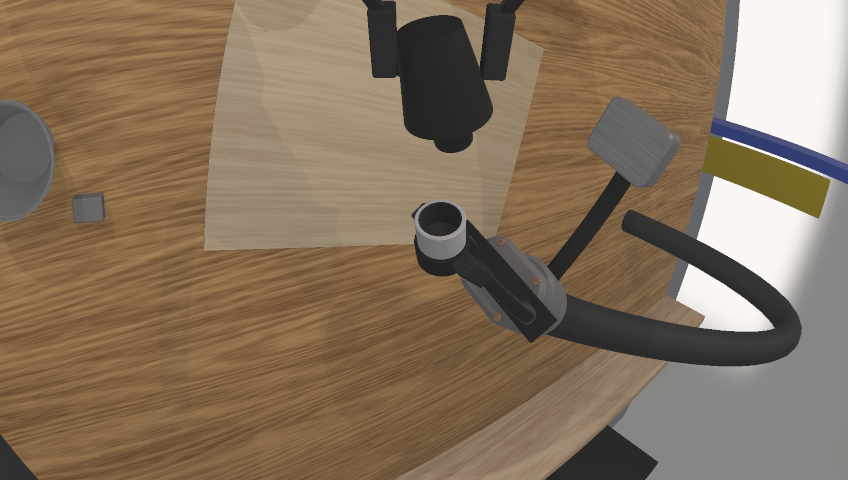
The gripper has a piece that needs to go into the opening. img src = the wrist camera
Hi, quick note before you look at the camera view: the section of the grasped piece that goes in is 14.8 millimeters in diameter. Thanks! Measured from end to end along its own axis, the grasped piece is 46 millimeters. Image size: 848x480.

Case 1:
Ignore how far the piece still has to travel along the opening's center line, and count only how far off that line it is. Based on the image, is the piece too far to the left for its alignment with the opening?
No
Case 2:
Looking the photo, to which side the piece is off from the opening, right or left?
Right
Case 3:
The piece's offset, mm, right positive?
7.0 mm
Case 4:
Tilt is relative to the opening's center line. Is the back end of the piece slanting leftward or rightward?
It slants leftward.
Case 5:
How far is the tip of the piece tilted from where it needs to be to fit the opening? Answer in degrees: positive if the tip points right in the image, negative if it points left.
+7.5°
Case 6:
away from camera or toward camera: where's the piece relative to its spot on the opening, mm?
away from camera, 15.6 mm
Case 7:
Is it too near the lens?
No
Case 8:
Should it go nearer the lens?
Yes
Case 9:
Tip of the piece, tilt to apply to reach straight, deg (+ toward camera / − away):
-4.0°
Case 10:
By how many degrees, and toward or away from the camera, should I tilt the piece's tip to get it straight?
4.0 degrees, away from the camera.
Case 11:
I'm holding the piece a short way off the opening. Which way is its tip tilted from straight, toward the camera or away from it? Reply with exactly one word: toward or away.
toward
